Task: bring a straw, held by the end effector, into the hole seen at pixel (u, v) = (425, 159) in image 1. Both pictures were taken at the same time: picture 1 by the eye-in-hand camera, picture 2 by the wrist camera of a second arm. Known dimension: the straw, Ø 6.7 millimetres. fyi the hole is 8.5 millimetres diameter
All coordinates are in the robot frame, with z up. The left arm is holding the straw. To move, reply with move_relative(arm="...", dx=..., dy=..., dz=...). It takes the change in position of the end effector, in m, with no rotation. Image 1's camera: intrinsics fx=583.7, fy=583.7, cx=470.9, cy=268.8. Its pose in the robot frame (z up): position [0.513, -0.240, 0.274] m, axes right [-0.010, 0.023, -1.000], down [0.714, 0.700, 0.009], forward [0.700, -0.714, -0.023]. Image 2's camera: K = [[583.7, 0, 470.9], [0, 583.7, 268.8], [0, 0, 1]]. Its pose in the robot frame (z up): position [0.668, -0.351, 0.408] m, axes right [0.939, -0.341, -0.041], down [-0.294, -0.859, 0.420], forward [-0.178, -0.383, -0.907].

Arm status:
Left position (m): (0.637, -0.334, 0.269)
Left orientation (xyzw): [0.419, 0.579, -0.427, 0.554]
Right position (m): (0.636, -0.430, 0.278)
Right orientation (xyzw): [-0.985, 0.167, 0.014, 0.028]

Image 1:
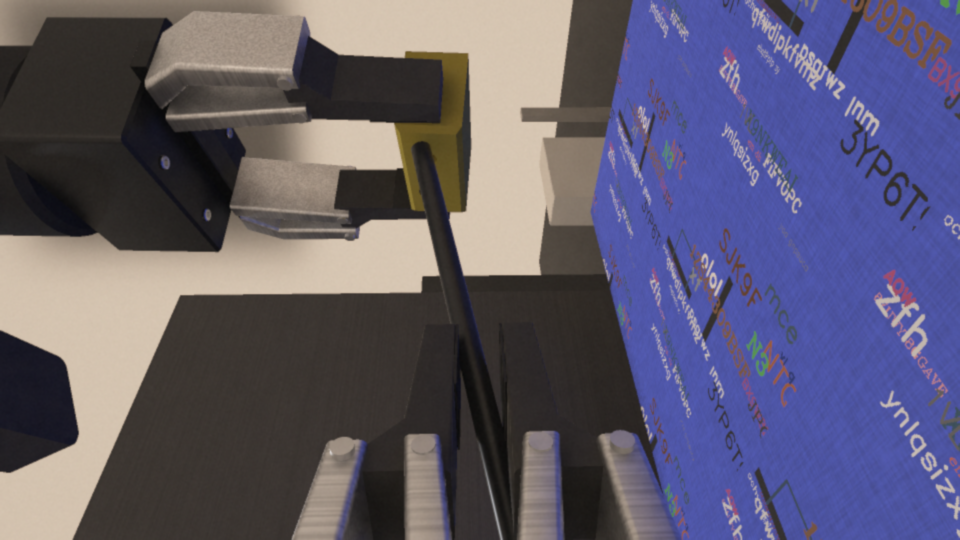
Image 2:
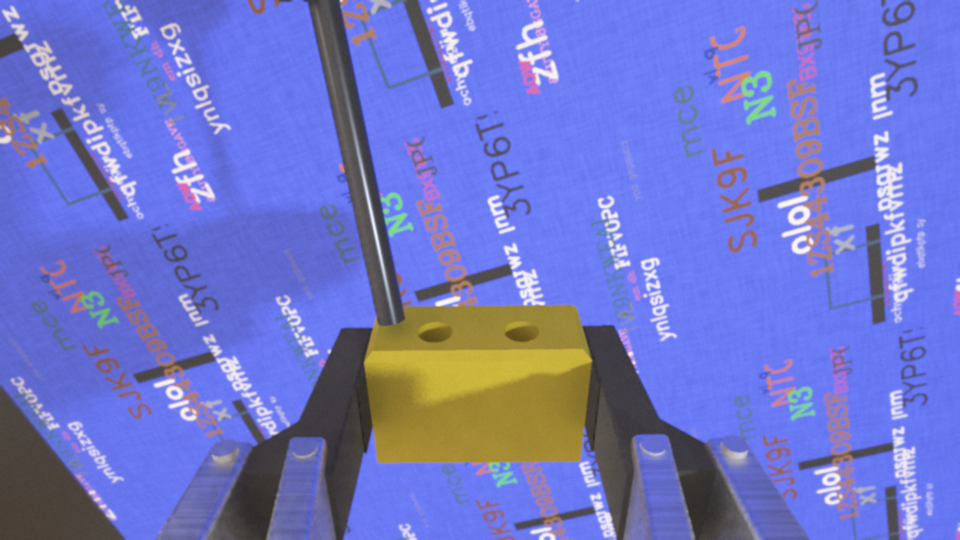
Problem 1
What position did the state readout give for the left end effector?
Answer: (0.637, -0.334, 0.269)
